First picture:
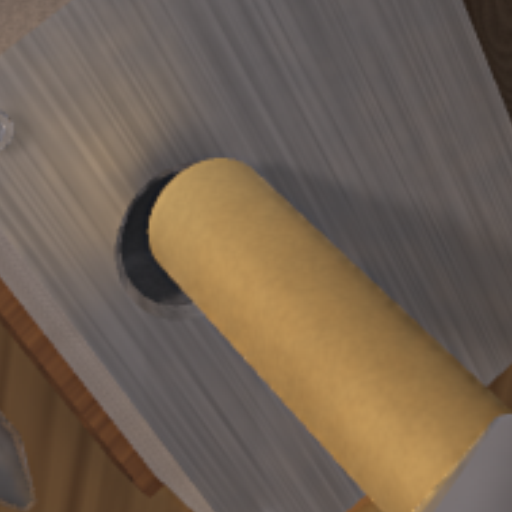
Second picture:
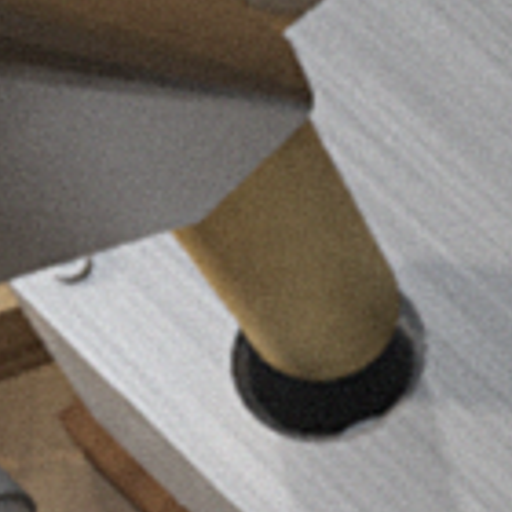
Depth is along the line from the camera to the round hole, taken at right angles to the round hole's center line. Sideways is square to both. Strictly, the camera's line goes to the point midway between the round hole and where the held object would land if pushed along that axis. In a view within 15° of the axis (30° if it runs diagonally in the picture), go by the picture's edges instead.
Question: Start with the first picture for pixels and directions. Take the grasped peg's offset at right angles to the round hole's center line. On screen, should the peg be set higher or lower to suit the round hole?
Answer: lower
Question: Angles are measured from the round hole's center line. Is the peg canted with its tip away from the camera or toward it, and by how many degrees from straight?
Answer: Tip toward the camera, 4°
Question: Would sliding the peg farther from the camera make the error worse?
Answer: No
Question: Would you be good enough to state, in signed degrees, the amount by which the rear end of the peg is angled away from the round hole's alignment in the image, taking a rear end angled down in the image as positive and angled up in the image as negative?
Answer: +8°
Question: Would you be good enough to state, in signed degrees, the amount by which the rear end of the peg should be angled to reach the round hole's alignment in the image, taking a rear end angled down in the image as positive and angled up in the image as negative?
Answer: -8°
